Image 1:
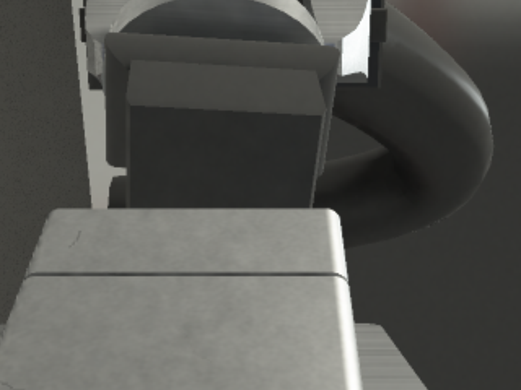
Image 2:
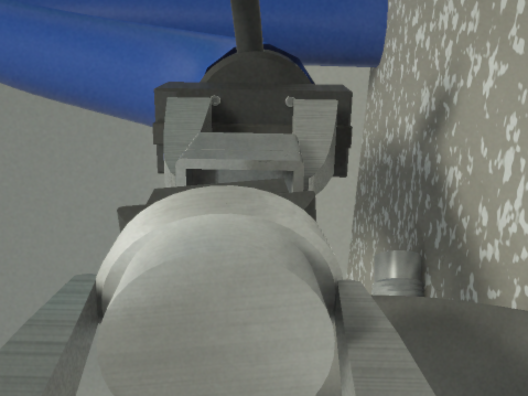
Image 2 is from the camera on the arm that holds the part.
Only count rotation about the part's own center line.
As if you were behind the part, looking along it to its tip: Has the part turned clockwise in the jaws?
no
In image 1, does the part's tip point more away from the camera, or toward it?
toward
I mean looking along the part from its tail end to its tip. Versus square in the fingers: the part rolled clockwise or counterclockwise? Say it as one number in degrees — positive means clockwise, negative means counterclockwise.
-5
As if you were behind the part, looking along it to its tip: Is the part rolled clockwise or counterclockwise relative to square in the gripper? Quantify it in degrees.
counterclockwise, 5°
